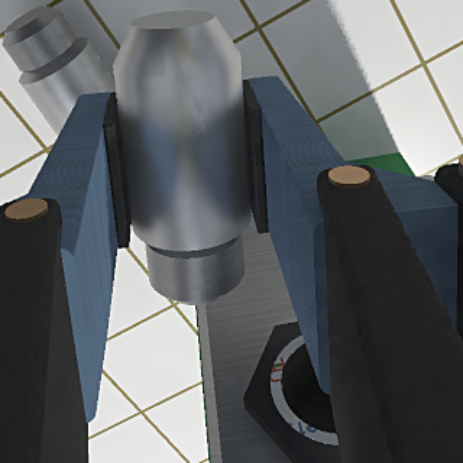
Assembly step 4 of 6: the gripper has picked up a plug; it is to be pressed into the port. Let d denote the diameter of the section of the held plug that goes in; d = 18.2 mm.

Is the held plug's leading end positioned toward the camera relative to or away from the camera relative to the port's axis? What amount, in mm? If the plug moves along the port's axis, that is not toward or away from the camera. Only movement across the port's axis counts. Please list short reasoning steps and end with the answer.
Tip at (198, 283), port at (336, 381)
Gap along the axis ≈ 9.0 mm
Pushed straight in, it lands at (205, 318)
Its miss has a component of 79.7 px away from the camera
Scale that way ≈ 4.59 px/mm
Offset = 79.7 / 4.59 = 17.4 mm
Final answer: Away, 17.4 mm

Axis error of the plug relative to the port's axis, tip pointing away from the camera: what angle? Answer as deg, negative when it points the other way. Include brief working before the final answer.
Tip at (198, 283)
50 mm back along its center line: (173, 27)
If it were straight, that would be at (150, 44)
The difference has a component of 16.7 px away from the camera
At about 2.25 px/mm, that's 16.7 / 2.25 = 7.4 mm
Its rear end leans asin(7.4 / 50) = 9° that way, so its tip points toward the camera
Final answer: -9
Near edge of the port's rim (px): (349, 433)
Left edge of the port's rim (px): (281, 389)
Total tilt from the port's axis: 9°
